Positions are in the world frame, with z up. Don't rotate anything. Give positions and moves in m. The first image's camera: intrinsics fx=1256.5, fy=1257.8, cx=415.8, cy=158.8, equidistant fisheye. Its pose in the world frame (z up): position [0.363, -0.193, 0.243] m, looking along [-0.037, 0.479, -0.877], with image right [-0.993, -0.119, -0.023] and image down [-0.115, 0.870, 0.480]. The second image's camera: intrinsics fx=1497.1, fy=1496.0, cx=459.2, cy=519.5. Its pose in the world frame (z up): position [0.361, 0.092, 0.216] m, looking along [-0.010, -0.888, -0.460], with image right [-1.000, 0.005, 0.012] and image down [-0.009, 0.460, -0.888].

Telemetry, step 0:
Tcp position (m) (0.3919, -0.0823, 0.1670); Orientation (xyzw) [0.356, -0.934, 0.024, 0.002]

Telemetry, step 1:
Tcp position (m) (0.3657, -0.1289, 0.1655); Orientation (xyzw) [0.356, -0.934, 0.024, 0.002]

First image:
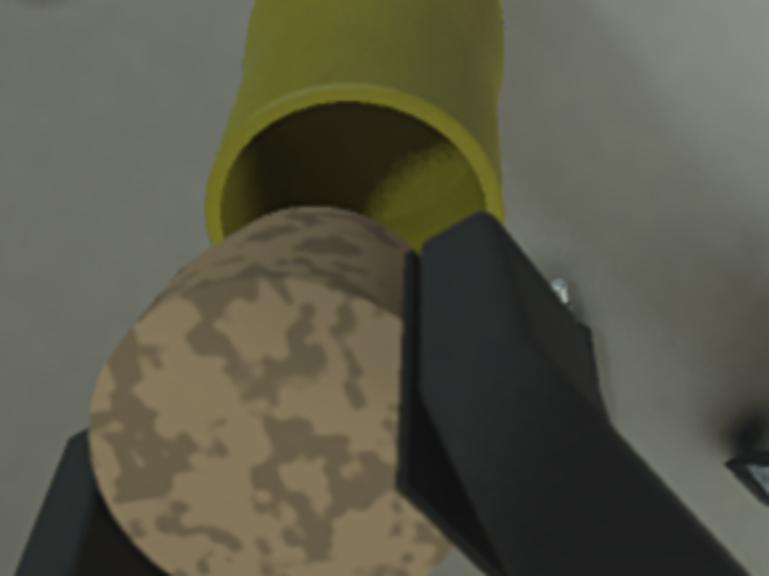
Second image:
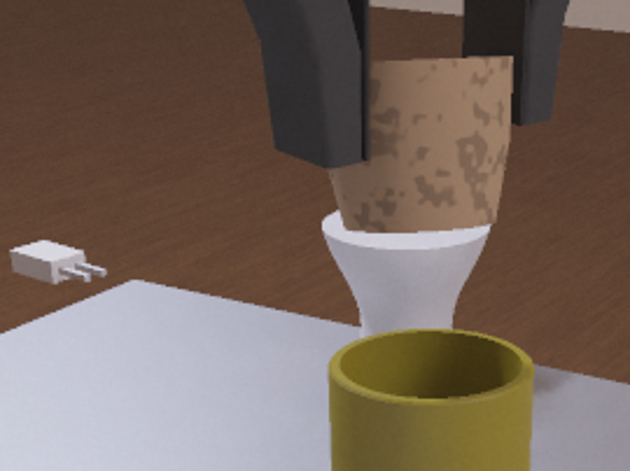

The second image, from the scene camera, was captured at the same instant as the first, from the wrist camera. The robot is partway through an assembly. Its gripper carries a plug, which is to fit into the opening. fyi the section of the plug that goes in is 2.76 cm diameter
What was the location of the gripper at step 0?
(0.3919, -0.0823, 0.1670)
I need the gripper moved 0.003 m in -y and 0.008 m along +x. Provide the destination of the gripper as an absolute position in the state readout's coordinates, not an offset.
(0.3737, -0.1319, 0.1655)
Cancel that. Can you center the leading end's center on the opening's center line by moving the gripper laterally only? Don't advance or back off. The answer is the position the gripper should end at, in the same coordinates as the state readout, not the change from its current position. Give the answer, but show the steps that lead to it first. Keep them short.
Now at (0.3657, -0.1289, 0.1655)
Move by (-0.0018, 0.0020, 0.0000)
x: 0.3657 - 0.0018 = 0.3639
y: -0.1289 + 0.0020 = -0.1269
z: 0.1655 + 0.0000 = 0.1655
=> (0.3639, -0.1269, 0.1655)
